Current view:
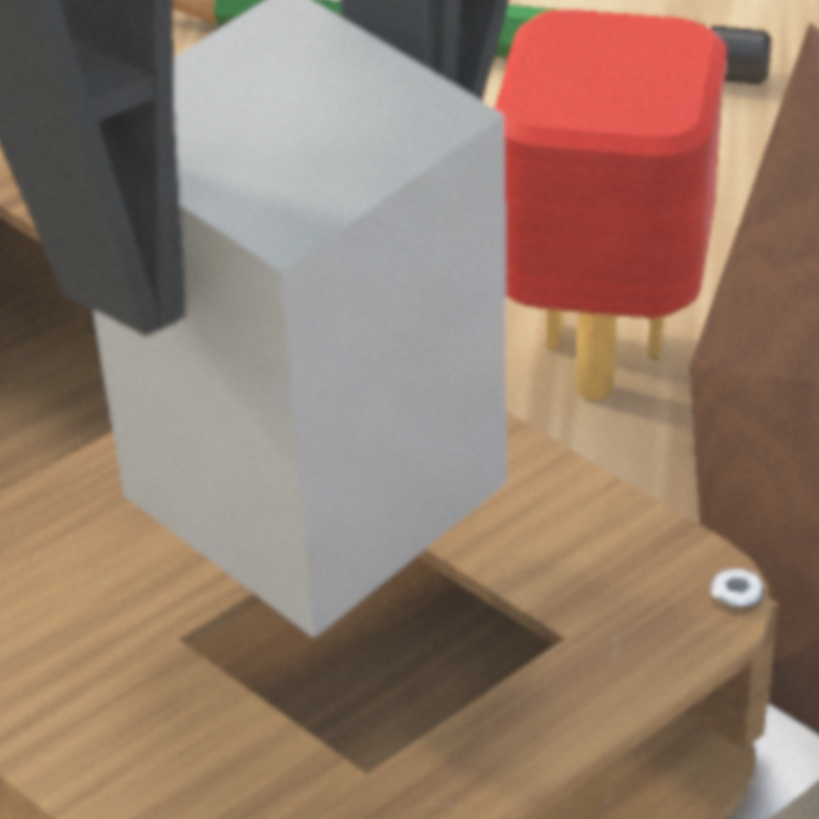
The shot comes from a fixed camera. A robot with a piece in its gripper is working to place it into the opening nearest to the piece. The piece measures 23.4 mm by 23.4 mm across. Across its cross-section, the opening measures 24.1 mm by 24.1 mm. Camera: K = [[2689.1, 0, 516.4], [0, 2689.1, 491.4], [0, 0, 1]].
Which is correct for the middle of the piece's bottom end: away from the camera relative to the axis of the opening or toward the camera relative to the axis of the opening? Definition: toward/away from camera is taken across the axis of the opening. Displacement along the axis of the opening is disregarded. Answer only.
Away
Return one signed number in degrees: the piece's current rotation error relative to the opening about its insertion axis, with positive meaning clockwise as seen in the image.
-2
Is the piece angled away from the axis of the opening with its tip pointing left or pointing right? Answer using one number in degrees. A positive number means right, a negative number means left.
1
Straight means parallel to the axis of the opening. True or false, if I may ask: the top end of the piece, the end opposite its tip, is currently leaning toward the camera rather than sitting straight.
True
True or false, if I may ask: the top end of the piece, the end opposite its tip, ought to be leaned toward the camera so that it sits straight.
False
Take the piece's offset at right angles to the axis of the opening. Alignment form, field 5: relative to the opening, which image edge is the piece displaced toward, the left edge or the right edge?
Left edge
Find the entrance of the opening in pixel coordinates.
(372, 638)
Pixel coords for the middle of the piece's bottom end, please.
(315, 489)
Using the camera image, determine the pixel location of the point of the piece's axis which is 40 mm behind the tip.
(285, 133)
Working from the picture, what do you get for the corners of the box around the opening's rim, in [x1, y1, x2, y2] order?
[177, 517, 566, 774]
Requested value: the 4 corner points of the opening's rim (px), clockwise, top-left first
(177, 639), (377, 517), (566, 638), (366, 774)
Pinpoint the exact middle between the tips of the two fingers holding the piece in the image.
(269, 240)
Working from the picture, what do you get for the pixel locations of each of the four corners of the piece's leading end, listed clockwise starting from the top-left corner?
(123, 495), (317, 354), (506, 483), (314, 637)
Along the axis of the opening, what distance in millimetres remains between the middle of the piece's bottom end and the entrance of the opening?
12.3 mm
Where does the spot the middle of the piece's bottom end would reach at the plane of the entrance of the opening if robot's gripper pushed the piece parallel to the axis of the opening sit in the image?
(320, 597)
